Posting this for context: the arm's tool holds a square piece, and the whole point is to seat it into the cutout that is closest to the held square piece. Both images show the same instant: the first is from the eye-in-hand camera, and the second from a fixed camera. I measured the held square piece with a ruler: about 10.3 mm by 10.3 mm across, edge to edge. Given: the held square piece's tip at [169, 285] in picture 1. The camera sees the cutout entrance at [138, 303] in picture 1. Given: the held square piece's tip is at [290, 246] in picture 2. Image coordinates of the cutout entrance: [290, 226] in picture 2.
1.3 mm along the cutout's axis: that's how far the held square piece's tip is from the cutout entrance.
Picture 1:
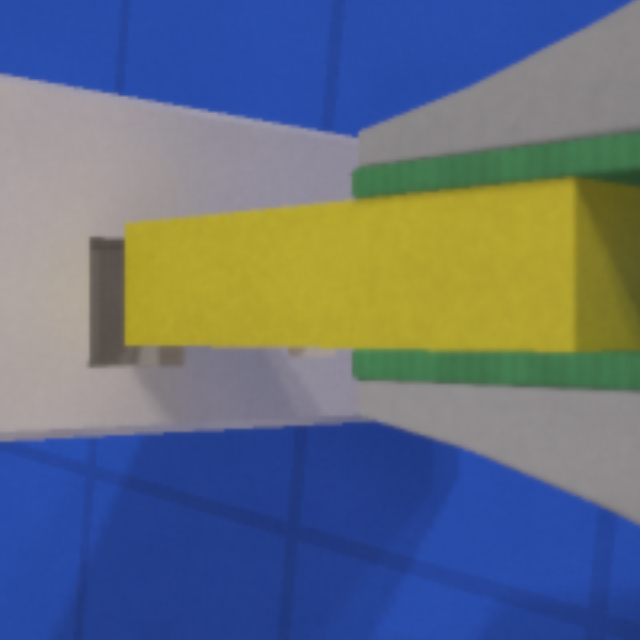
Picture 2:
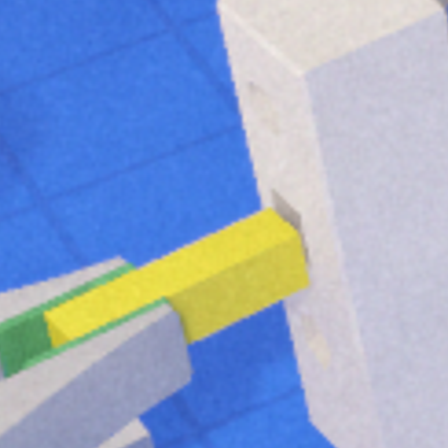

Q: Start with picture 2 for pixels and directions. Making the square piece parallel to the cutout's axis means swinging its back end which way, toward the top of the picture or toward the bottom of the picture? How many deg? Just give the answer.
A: 0°
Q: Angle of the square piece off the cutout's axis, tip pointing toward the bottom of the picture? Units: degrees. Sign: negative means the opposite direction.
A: 0
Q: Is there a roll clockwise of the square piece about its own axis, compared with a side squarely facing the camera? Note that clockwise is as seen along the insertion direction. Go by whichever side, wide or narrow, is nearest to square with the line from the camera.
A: Yes
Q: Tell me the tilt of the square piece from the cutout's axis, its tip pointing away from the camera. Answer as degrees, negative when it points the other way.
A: 0
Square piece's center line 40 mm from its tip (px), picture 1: [616, 267]
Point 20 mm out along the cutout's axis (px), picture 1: [319, 299]
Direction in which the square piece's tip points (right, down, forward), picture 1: [-0.63, 0.00, 0.78]
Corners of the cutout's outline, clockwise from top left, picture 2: [268, 184], [299, 213], [311, 268], [280, 238]
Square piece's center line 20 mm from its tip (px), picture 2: [179, 299]
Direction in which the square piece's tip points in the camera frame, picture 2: [0.79, -0.35, 0.49]
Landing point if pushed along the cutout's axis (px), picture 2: [297, 242]
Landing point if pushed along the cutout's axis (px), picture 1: [159, 285]
